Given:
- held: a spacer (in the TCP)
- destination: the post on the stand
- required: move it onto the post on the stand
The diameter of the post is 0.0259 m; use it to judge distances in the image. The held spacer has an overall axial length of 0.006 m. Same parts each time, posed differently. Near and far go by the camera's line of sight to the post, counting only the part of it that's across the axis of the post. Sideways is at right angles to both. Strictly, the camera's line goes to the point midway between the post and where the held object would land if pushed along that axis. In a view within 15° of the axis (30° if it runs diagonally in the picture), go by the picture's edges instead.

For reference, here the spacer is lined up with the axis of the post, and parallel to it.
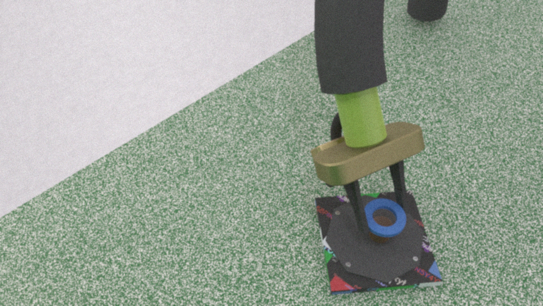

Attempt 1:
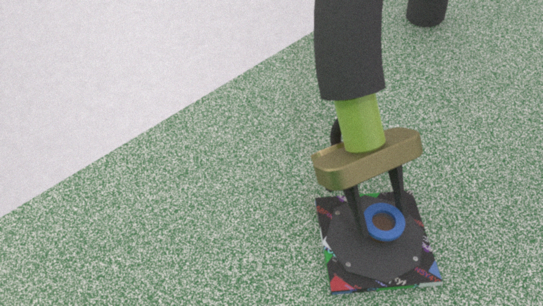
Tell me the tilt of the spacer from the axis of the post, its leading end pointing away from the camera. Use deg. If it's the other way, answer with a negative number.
0

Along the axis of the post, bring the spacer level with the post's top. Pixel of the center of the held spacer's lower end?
(382, 224)

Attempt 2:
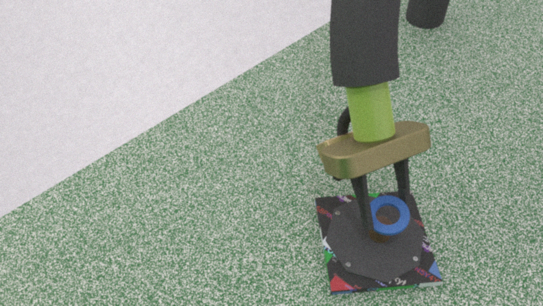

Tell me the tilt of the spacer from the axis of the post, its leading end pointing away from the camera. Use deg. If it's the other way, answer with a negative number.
+9

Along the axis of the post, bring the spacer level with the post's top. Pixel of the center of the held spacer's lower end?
(385, 222)

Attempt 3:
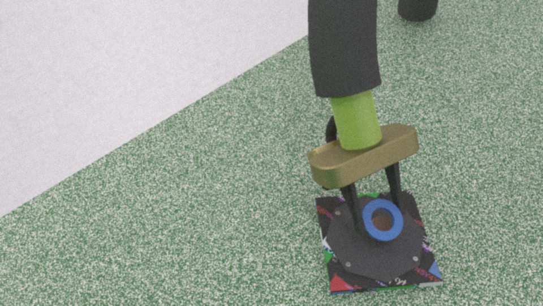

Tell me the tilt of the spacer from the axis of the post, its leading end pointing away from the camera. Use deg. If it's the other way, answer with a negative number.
+13

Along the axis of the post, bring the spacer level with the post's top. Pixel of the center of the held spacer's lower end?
(379, 224)
